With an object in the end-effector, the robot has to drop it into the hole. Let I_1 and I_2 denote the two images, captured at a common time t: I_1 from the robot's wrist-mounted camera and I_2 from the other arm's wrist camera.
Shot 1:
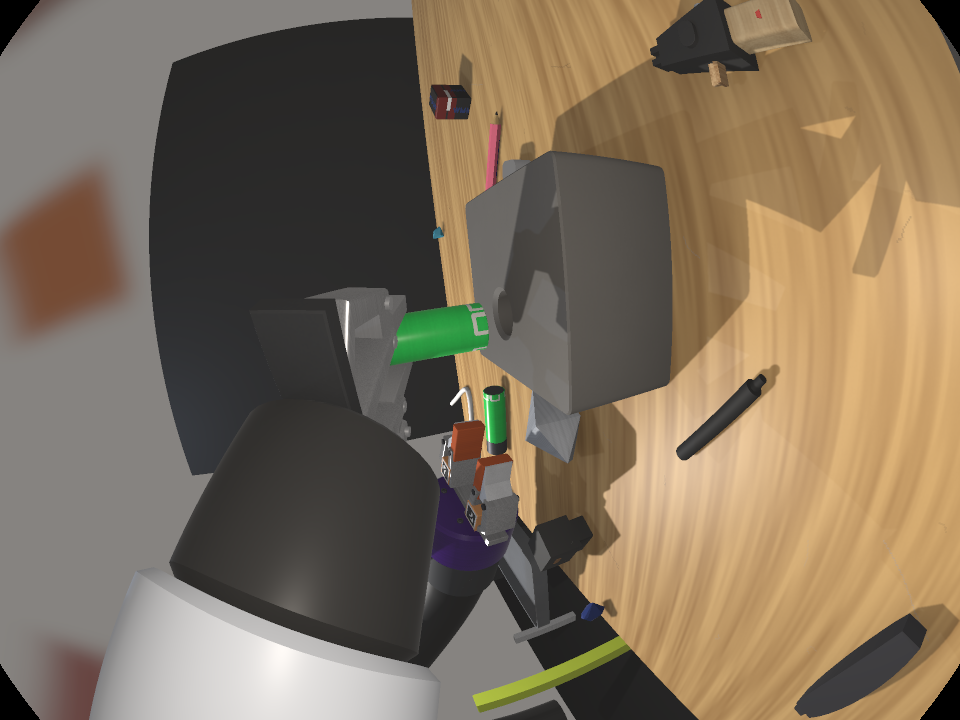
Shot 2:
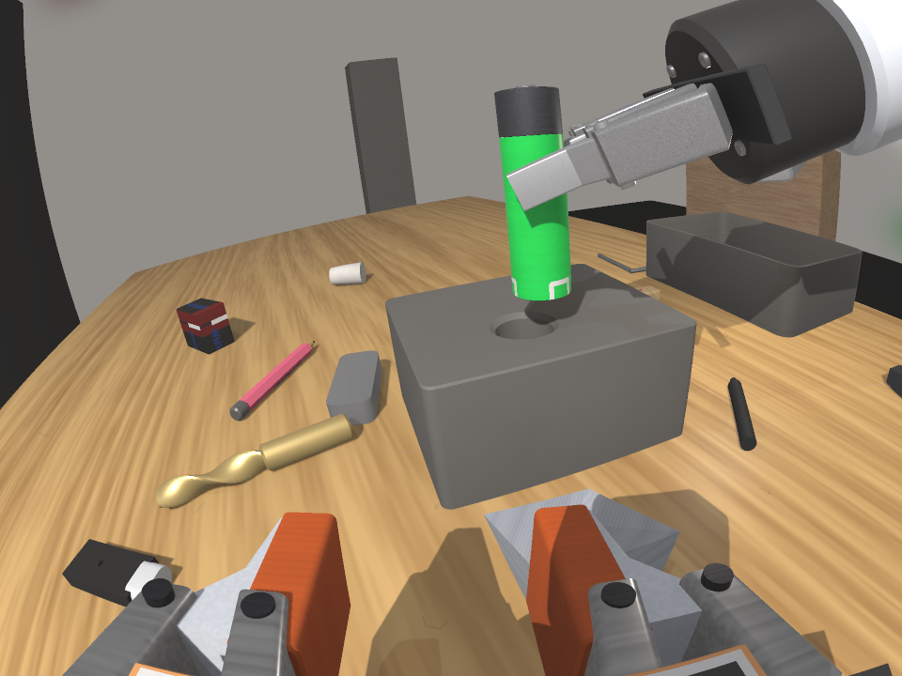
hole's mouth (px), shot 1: (502, 313)
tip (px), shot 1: (481, 325)
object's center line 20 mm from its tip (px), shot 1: (437, 332)
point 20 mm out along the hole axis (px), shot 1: (461, 319)
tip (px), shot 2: (542, 291)
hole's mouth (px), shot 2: (524, 324)
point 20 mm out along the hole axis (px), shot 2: (520, 272)
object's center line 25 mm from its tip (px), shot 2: (537, 222)
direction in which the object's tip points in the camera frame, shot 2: [0.11, 0.90, 0.42]
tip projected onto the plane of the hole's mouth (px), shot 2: (543, 324)
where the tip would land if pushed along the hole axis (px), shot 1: (507, 321)
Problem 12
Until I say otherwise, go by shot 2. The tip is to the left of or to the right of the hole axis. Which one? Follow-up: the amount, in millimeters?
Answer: 7 mm right
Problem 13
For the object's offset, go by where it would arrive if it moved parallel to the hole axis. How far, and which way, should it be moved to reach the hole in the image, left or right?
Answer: 7 mm left
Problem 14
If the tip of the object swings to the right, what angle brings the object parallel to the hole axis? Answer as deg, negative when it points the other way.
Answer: 0
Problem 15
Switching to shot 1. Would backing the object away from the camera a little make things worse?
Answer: No
